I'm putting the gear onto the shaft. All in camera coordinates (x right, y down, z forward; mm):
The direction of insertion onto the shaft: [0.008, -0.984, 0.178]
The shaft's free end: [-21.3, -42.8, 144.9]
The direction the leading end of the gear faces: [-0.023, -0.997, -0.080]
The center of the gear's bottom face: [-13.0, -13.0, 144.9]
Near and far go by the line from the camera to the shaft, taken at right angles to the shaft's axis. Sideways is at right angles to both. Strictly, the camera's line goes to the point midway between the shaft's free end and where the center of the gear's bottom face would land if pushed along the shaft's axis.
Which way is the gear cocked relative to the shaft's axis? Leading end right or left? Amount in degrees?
left, 4°
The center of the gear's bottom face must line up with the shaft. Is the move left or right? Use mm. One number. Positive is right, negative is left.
-9
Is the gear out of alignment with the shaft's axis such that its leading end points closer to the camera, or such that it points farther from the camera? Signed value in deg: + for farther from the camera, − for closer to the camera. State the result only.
-15
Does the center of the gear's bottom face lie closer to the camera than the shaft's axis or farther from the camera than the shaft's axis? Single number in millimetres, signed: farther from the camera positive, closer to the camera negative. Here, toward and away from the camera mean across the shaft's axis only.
+4
